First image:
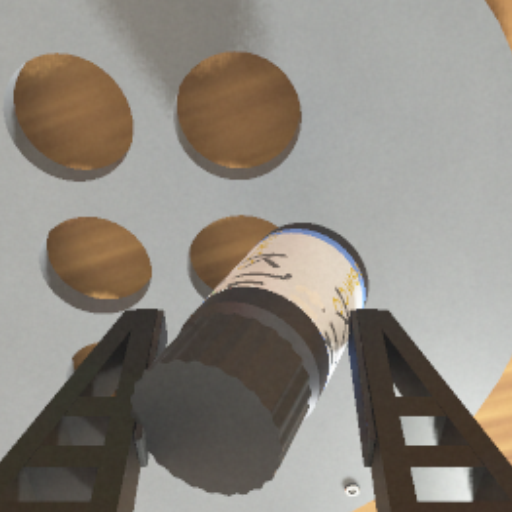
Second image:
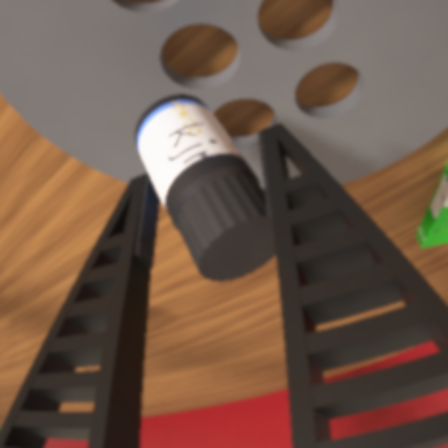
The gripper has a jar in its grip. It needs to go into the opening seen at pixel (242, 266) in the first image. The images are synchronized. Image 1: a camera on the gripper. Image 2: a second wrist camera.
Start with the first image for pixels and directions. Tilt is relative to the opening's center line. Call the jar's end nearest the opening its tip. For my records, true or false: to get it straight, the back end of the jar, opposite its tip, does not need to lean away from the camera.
False
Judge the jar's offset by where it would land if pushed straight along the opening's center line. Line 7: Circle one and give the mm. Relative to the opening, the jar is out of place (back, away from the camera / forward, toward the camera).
Forward, toward the camera, 6 mm
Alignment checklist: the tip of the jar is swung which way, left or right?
right
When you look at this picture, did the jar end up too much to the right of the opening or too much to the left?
right
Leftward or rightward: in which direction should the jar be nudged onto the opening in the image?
Leftward
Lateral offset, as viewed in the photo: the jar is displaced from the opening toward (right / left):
Right
